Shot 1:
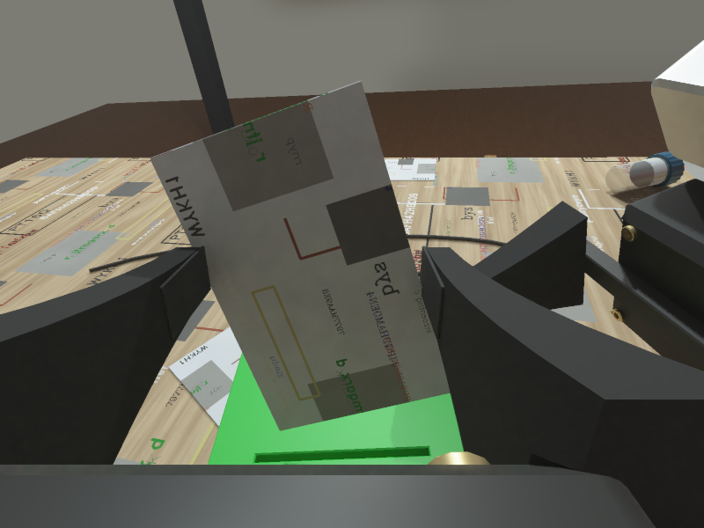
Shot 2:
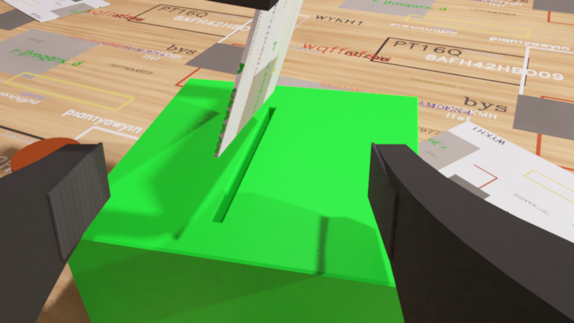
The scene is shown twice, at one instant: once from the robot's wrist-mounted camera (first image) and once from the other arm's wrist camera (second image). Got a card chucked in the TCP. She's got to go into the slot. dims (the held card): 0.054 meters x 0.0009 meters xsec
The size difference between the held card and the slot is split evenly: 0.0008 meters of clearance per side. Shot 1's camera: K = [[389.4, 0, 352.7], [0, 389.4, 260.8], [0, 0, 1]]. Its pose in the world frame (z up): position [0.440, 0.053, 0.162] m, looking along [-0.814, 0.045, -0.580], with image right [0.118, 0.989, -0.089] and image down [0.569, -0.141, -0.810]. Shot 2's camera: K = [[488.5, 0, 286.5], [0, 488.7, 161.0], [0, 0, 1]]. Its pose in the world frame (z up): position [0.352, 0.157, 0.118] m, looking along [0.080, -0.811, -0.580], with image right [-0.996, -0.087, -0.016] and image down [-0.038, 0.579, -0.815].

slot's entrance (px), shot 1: (340, 454)
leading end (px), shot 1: (363, 411)
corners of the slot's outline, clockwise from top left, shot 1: (255, 454), (428, 447), (429, 454), (254, 462)
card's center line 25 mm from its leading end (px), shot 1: (336, 341)
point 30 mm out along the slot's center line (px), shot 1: (329, 397)
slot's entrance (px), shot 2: (248, 154)
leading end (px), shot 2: (249, 117)
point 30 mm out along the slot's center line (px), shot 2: (241, 52)
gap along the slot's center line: 17.0 mm
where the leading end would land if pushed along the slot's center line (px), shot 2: (253, 173)
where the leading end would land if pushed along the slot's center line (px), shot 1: (367, 442)
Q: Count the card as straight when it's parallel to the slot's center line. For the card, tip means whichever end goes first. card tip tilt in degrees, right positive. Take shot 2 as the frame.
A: -20
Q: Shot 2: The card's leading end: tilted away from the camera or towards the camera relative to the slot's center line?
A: towards
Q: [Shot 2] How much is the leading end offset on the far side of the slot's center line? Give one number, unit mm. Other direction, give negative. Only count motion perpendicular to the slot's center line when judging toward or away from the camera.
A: -9.1
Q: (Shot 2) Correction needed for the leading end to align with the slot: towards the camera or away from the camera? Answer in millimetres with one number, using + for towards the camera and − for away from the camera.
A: -9.1
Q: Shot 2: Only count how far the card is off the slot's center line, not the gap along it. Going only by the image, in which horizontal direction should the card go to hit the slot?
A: Leftward
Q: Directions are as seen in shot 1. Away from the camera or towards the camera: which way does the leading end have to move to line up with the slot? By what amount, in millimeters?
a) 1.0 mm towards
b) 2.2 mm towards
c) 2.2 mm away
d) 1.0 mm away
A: b
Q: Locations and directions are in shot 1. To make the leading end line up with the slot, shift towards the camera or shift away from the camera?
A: towards
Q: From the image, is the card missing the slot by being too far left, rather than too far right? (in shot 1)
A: No
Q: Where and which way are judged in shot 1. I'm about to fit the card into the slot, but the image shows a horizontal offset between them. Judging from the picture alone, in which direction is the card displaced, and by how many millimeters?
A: Right, 8.9 mm.
